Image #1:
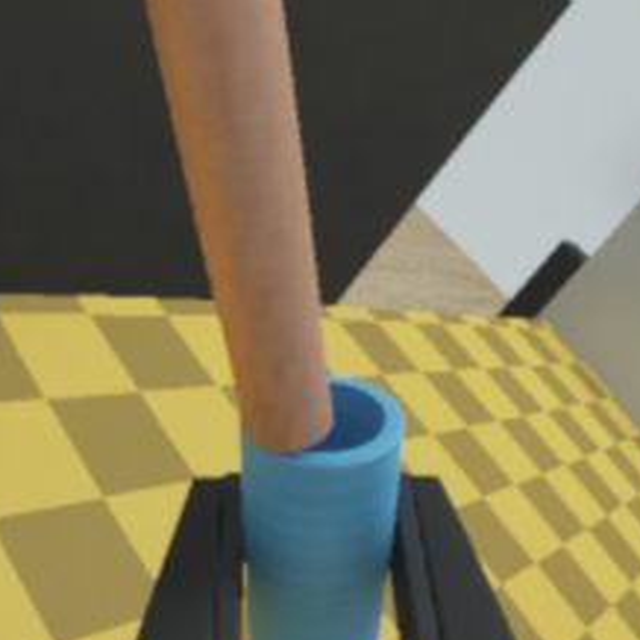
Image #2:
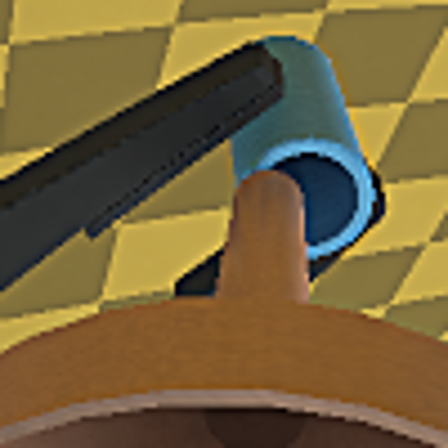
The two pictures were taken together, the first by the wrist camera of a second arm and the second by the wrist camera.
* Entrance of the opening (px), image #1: (321, 414)
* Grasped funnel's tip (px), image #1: (289, 425)
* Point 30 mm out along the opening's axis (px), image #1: (329, 120)
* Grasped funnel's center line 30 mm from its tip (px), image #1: (235, 121)
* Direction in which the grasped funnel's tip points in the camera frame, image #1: [0.15, 0.81, 0.57]
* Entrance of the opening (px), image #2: (306, 200)
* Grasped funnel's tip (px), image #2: (268, 202)
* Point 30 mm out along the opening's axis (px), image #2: (336, 334)
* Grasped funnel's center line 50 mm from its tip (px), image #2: (255, 413)
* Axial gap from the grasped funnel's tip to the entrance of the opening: 1.1 mm
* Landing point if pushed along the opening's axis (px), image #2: (267, 198)
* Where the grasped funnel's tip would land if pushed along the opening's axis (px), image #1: (289, 434)

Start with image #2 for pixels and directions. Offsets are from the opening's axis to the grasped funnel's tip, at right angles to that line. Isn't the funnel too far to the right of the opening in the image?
No

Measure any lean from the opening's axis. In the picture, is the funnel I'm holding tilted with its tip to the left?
No

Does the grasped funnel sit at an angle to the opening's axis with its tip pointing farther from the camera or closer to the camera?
Farther

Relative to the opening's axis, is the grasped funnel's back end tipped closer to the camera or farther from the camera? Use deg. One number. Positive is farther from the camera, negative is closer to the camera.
-7

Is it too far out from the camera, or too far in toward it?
Too far in toward the camera, 1.3 mm.

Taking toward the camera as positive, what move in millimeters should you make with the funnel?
-1.3 mm

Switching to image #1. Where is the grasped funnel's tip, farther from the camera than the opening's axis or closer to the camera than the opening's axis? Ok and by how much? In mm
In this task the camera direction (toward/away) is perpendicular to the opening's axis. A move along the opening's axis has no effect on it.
Closer, 3.6 mm
